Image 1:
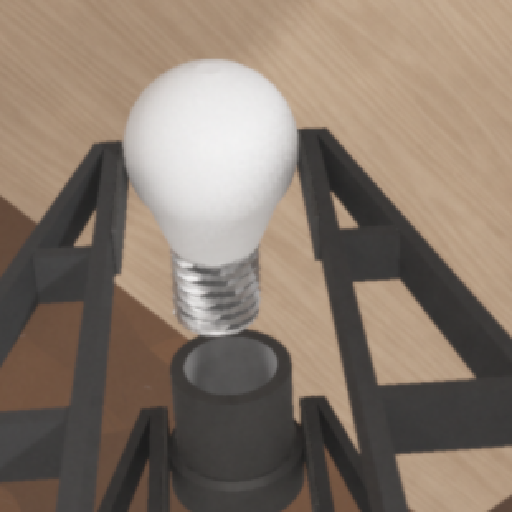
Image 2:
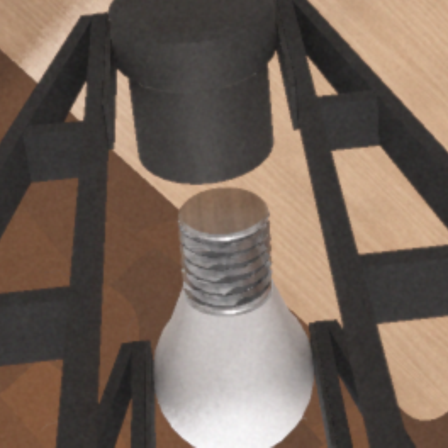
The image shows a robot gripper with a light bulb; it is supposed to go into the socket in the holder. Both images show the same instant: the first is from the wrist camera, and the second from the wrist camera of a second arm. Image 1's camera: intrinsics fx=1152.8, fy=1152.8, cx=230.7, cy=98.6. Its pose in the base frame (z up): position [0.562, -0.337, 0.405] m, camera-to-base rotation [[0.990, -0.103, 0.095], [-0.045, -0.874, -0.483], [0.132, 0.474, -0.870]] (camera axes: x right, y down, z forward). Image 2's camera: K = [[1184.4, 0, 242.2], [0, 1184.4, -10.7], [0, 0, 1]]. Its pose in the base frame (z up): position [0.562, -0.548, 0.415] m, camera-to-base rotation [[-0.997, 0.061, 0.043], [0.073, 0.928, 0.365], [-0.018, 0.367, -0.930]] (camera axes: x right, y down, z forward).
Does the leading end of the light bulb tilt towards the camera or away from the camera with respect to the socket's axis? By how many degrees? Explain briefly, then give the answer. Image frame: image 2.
Leading end at (223, 210)
30 mm back along its center line: (233, 370)
If it were straight, that would be at (238, 363)
The difference has a component of 7.3 px towards the camera
At about 4.51 px/mm, that's 7.3 / 4.51 = 1.6 mm
Its back end leans asin(1.6 / 30) = 3° that way, so its leading end points away from the camera
Answer: away, 3 degrees
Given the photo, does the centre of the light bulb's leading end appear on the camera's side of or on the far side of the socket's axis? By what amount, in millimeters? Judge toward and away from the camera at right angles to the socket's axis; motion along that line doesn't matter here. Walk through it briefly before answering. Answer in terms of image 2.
Image 2: leading end at (223, 210), socket at (205, 144)
Image 1: leading end at (217, 310), socket at (230, 364)
Let g be the gap along the axis, d the offset away from image 2's camera, and s the offset to the right in image 2
s ≈ 1.6 mm
In image 2 it looks 9.9 mm out along the axis: 0.84 g - 0.54 d = 9.9
In image 1 it looks 8.5 mm out along the axis: 0.79 g + 0.61 d = 8.5
Solving: g = 11.3 mm, d = -0.7 mm
Answer: camera's side, 0.7 mm
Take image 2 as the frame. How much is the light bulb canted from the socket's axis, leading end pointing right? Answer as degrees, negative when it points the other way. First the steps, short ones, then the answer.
Leading end at (223, 210)
30 mm back along its center line: (233, 370)
If it were straight, that would be at (238, 363)
The difference has a component of 5.5 px left
At about 6.28 px/mm, that's 5.5 / 6.28 = 0.9 mm
Its back end leans asin(0.9 / 30) = 2° that way, so its leading end points right
Answer: 2
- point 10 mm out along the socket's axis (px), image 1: (227, 313)
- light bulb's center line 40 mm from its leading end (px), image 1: (208, 84)
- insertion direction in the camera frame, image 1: [0.05, 0.91, 0.42]
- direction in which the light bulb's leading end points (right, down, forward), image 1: [0.02, 0.89, 0.46]
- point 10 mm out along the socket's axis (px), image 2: (211, 201)
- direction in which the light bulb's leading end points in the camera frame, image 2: [-0.05, -0.92, -0.38]
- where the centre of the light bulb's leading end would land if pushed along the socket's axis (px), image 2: (216, 146)
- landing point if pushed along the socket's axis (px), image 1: (221, 368)
